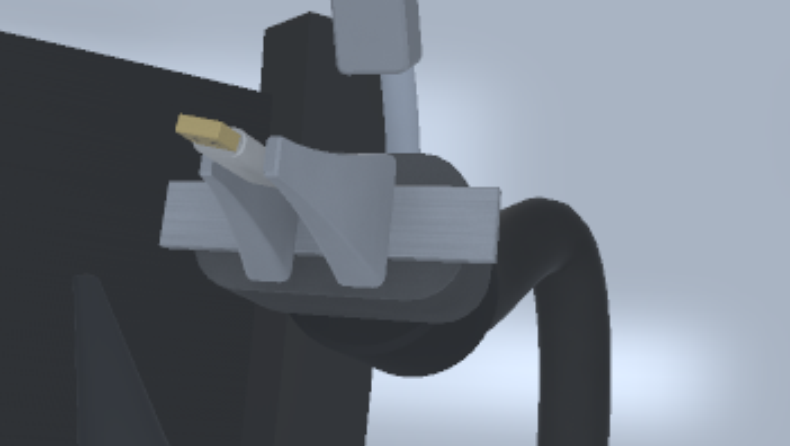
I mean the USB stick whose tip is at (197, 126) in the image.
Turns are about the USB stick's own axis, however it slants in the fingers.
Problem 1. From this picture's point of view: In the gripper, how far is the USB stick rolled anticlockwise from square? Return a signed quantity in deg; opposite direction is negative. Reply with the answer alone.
-10
